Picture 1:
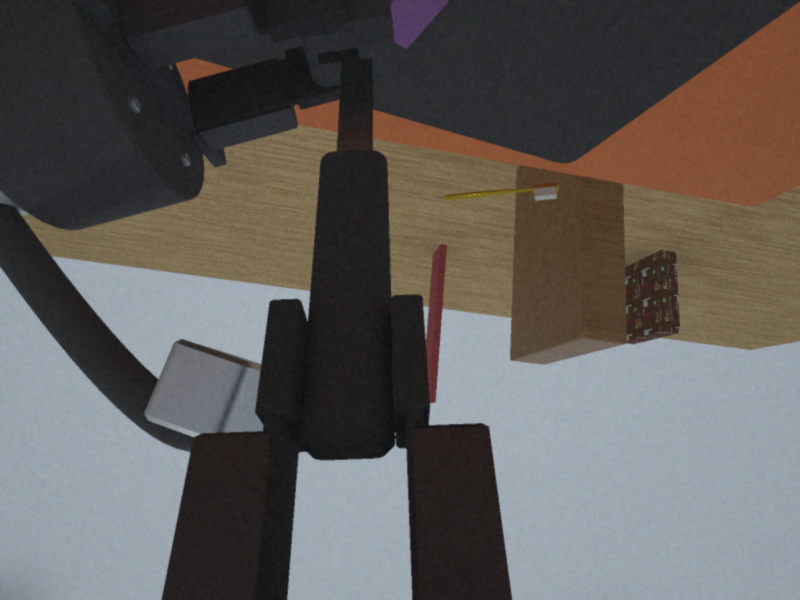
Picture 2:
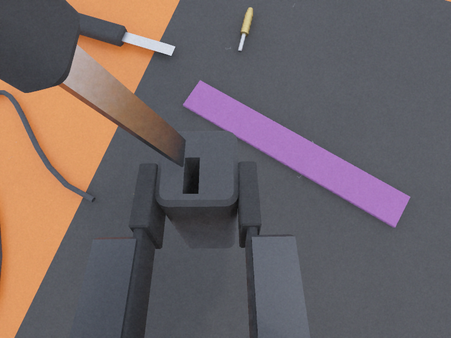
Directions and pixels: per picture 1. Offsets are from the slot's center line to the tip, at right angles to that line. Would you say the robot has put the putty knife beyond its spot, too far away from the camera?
No
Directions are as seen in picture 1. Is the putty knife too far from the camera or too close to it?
Too close to the camera, by 2.8 mm.
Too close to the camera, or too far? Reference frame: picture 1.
Too close.
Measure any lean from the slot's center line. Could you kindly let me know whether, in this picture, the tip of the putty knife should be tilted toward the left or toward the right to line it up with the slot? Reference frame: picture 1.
The tip should be tilted toward the left.
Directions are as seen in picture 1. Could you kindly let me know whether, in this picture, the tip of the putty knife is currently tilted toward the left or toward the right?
The tip is tilted toward the right.
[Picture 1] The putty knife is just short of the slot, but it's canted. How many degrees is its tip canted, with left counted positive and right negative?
-6°
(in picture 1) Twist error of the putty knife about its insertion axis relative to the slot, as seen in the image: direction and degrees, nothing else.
clockwise 3°
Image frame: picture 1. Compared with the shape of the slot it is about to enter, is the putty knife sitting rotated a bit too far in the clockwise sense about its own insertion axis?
Yes
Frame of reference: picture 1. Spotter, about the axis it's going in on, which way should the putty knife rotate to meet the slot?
Counterclockwise
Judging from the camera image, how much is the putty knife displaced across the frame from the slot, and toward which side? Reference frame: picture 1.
6.1 mm toward the right
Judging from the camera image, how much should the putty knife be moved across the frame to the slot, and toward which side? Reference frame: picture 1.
6.1 mm toward the left
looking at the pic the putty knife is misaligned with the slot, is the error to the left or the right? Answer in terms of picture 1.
to the right
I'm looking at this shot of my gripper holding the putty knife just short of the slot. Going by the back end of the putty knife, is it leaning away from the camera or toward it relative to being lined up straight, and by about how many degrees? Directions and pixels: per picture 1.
Toward the camera, 20°
